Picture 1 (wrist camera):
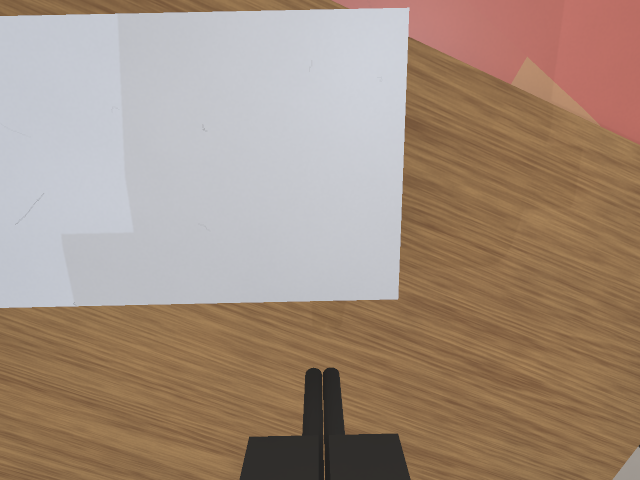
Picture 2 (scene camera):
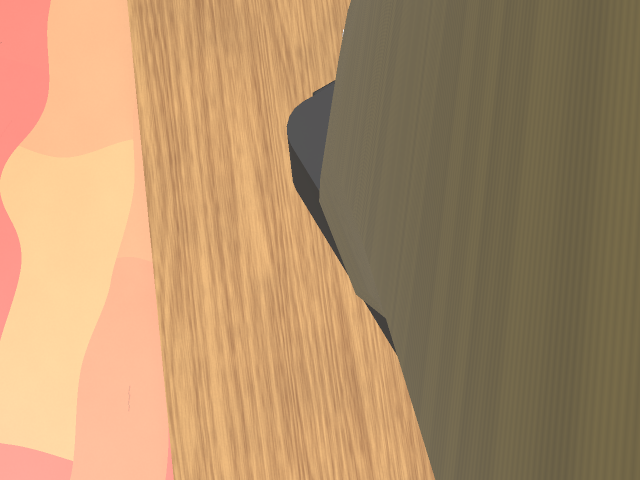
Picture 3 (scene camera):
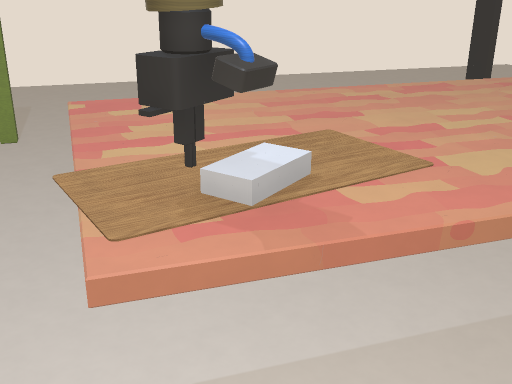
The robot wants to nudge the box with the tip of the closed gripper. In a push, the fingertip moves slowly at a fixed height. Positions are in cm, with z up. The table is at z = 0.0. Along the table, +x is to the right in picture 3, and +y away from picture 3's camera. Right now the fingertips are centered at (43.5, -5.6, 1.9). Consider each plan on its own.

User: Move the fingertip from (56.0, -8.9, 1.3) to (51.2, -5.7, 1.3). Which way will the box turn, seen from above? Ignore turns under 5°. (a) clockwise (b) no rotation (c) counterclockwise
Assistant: b

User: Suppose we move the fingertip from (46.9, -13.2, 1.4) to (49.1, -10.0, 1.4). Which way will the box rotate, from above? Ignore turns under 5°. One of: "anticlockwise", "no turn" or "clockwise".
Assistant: no turn

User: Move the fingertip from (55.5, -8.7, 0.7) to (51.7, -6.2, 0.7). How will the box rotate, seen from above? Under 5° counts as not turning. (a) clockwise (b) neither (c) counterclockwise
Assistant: b

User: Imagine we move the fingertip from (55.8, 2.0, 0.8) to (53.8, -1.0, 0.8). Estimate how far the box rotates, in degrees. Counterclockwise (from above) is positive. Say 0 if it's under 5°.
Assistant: 0

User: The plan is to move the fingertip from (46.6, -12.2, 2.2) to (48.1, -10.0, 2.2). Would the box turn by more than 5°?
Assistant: No

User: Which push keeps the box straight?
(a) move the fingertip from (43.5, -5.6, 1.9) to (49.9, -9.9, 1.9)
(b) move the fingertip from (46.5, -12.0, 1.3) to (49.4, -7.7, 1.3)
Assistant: (b)

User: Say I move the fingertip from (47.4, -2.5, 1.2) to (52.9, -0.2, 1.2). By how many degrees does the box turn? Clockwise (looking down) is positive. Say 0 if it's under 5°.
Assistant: 17

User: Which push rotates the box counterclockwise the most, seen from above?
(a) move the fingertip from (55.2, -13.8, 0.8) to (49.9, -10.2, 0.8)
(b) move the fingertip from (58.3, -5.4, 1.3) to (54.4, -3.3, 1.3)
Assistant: (b)

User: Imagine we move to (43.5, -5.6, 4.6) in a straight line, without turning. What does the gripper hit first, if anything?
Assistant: Nothing

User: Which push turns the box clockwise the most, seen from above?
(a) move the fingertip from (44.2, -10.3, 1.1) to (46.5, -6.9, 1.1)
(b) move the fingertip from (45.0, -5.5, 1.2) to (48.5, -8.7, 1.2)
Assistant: (a)

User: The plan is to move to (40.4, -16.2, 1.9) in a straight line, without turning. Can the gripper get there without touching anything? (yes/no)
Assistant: yes

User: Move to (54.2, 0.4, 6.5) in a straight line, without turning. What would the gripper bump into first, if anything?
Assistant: Nothing

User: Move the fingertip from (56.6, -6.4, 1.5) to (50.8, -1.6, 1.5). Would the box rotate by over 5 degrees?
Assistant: Yes.

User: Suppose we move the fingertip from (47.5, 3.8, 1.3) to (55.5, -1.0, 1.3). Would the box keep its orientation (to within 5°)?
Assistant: No.

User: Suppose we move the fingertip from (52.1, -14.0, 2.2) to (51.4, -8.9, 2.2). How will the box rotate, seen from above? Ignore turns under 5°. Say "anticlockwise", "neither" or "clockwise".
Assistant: clockwise

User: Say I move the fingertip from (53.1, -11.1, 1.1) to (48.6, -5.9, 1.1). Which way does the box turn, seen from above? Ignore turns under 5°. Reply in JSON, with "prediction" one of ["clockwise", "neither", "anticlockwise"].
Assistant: {"prediction": "clockwise"}

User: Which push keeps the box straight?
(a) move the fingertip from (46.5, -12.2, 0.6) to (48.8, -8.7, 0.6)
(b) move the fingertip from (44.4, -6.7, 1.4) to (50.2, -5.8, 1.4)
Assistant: (a)
